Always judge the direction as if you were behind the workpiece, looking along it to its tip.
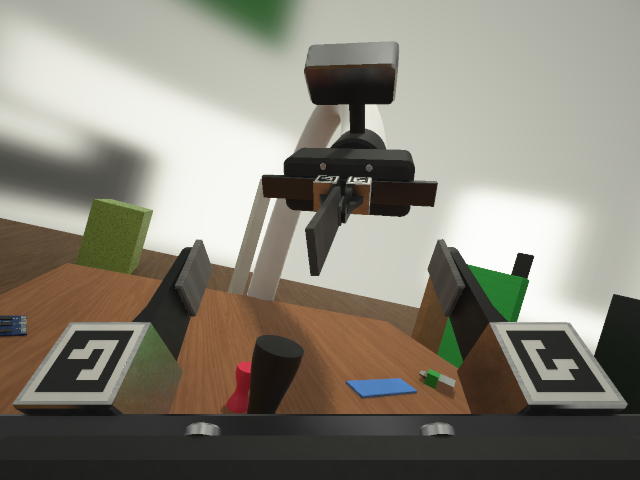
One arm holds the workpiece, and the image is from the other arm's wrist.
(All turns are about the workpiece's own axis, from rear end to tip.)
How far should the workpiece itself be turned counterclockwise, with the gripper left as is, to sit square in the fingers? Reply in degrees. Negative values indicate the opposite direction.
6

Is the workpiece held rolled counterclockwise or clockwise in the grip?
clockwise
